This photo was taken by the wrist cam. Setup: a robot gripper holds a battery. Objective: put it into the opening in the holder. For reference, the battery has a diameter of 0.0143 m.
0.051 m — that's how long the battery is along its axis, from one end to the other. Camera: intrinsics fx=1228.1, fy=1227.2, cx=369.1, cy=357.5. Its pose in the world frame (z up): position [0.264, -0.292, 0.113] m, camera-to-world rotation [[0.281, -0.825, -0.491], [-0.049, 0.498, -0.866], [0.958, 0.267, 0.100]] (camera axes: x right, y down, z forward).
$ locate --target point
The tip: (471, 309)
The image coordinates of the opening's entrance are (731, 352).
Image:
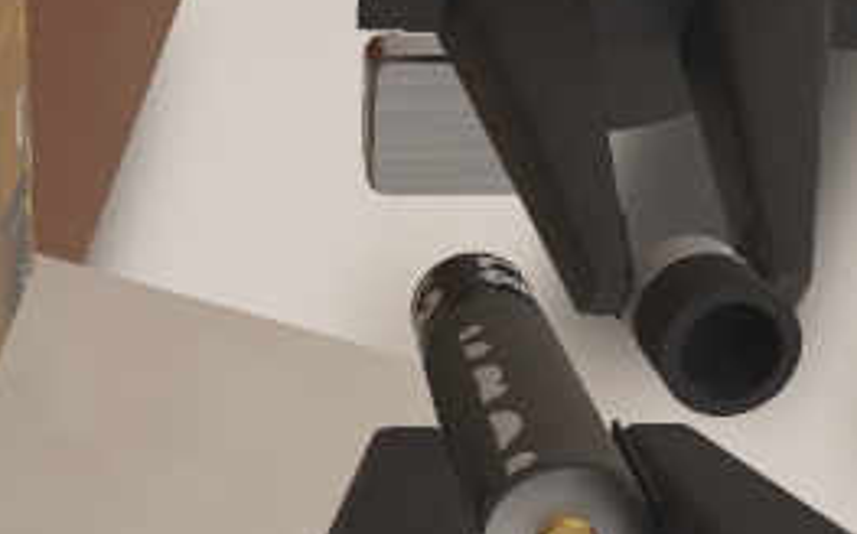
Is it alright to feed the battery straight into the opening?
Not yet. Shift the battery 42 mm to the right and 18 mm toward the bottom of the picture. Then guide it straight in.

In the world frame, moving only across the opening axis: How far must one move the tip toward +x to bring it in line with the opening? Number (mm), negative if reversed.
-5

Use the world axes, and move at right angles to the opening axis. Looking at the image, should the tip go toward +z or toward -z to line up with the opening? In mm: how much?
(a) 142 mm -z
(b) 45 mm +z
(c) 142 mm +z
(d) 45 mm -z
b

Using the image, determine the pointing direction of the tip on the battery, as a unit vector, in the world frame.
[-0.14, -0.99, -0.08]

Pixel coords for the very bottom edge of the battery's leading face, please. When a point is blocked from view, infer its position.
(469, 365)

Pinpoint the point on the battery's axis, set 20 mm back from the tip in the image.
(500, 381)

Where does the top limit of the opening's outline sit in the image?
(737, 303)

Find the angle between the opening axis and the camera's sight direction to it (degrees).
30.9

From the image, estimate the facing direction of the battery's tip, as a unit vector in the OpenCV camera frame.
[-0.07, -0.40, 0.91]

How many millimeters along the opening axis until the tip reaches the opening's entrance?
25 mm

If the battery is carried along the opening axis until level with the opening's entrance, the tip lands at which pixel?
(443, 240)
